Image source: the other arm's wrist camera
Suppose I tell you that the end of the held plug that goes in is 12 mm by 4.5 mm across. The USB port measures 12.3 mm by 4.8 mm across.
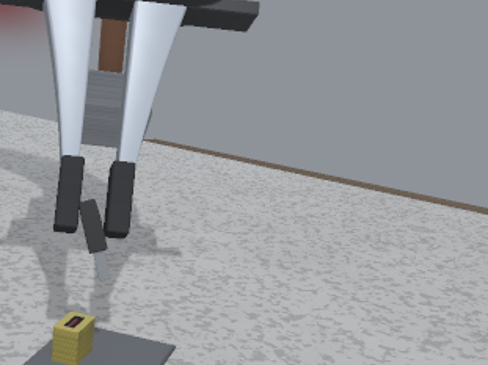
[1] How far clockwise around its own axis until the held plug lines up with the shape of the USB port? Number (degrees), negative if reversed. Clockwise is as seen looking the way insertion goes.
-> +24.8

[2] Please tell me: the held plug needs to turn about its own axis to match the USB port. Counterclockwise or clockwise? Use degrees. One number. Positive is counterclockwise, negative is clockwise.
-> -24.8

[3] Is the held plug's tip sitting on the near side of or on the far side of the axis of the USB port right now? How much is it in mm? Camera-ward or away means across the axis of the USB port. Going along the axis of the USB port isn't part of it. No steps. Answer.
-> 5.3 mm to the far side

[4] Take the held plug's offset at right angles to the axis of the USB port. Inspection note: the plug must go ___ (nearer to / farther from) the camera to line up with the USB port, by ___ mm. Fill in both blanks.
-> Nearer to, 5.3 mm

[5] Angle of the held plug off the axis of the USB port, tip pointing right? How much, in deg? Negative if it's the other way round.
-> +16.8

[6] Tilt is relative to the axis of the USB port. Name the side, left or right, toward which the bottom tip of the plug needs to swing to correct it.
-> left

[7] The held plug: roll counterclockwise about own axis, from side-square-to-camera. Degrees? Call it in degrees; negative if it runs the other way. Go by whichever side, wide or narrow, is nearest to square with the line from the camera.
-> +0.7

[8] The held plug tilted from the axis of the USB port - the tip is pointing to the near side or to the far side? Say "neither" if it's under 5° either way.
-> near side

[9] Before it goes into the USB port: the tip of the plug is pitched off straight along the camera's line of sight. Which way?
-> Toward the lens

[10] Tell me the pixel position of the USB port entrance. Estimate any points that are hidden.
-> (74, 321)

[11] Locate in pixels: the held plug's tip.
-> (104, 277)

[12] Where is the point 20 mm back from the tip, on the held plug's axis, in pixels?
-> (93, 229)

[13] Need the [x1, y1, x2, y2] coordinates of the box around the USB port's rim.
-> [63, 315, 85, 328]

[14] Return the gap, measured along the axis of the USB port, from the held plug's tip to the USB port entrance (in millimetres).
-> 18.3

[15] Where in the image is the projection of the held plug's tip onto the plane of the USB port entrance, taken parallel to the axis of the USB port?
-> (100, 318)
